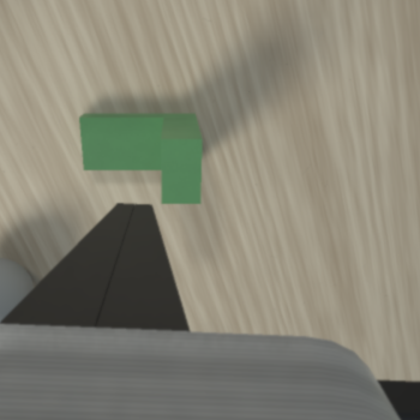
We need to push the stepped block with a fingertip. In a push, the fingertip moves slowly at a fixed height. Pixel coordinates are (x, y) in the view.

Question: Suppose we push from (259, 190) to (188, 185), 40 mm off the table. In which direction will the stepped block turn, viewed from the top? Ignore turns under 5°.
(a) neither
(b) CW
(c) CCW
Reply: b
